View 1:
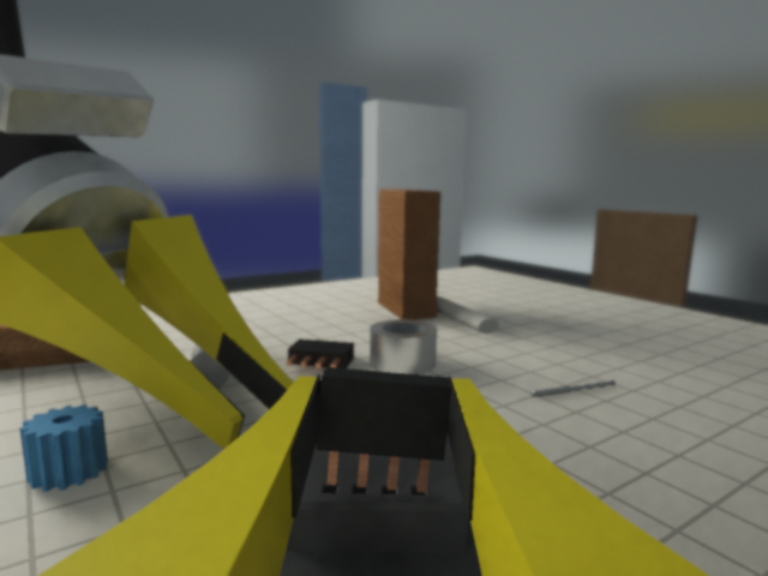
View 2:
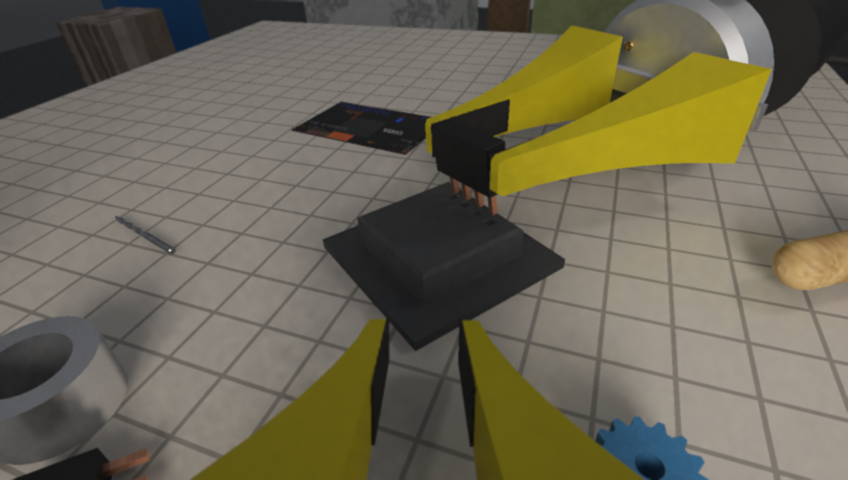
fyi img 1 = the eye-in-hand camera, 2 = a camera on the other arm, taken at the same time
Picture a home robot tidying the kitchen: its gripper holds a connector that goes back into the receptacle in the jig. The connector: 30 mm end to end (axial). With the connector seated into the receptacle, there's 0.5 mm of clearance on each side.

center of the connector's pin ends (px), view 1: [376, 486]
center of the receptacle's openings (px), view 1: [374, 489]
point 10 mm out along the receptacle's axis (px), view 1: [374, 455]
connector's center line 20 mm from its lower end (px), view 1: [383, 413]
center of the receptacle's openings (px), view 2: [471, 208]
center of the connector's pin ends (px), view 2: [473, 201]
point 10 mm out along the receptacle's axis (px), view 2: [471, 186]
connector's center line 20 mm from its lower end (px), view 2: [468, 157]
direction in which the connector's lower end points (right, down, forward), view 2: [0.16, 0.79, 0.59]
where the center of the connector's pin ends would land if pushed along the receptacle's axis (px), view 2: [473, 206]
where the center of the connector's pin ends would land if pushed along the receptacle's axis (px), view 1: [376, 493]

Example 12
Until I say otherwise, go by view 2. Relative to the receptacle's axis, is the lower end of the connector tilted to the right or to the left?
right

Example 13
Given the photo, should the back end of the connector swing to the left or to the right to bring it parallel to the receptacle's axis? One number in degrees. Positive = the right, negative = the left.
+7.0

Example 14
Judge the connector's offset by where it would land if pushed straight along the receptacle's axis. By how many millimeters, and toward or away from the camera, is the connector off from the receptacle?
1.6 mm away from the camera.

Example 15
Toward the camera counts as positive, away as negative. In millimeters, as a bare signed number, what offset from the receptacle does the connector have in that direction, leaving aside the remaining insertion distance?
-1.6

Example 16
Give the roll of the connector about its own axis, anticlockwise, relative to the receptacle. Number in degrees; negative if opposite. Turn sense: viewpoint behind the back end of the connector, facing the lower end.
0.0

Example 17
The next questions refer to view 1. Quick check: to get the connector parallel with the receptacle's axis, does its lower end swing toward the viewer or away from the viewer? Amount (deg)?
away, 5.6 degrees

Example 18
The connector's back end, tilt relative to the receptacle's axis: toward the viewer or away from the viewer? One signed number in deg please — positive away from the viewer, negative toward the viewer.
+5.6

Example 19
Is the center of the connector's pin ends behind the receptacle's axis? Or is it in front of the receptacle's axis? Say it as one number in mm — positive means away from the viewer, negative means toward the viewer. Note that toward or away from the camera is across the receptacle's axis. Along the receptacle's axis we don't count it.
-1.8

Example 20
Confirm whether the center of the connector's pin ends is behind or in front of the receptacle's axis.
in front
